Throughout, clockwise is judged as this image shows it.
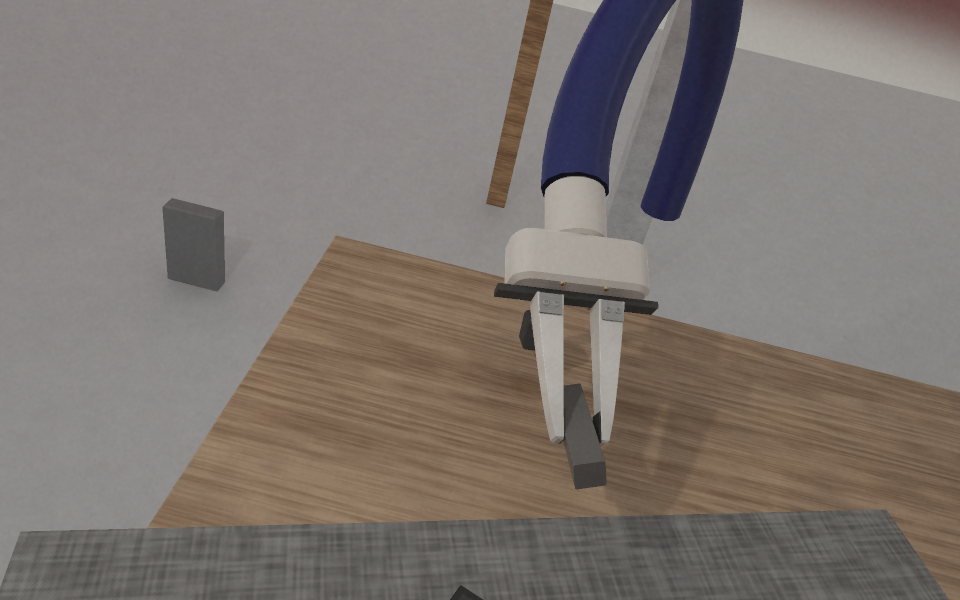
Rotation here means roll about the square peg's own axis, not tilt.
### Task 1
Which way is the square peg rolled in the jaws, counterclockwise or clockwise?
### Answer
counterclockwise
